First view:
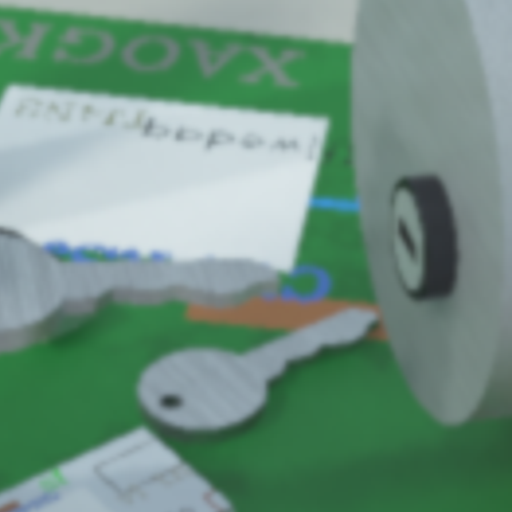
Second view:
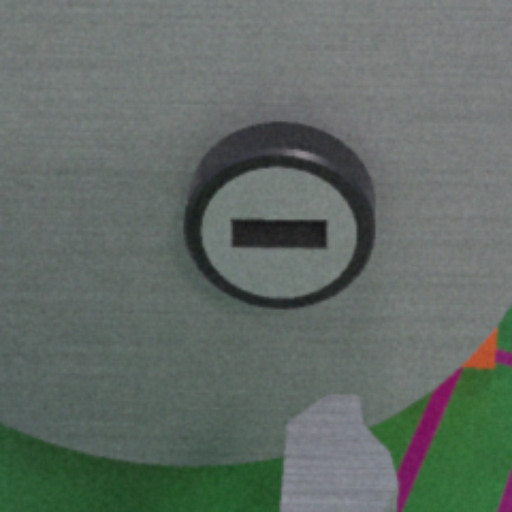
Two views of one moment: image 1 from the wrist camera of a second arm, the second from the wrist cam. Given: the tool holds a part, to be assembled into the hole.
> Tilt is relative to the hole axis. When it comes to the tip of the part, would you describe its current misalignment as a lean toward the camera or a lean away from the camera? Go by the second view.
Away
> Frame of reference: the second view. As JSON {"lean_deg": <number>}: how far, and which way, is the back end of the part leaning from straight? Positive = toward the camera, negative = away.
{"lean_deg": 6}
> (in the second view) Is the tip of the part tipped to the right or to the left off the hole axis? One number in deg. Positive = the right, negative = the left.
1
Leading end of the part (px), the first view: [276, 281]
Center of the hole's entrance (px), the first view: [407, 239]
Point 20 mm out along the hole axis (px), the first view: [263, 255]
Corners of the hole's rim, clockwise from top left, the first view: [399, 212], [417, 247], [415, 266], [397, 231]
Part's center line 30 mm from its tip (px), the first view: [42, 288]
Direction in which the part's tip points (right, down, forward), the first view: [0.93, -0.02, 0.37]
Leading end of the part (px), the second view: [342, 409]
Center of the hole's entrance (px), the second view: [279, 233]
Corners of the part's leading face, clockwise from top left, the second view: [327, 394], [359, 395], [358, 423], [326, 422]
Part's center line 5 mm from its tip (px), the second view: [341, 459]
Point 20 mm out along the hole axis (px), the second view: [262, 410]
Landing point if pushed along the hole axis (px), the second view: [346, 235]
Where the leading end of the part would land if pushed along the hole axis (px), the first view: [420, 264]
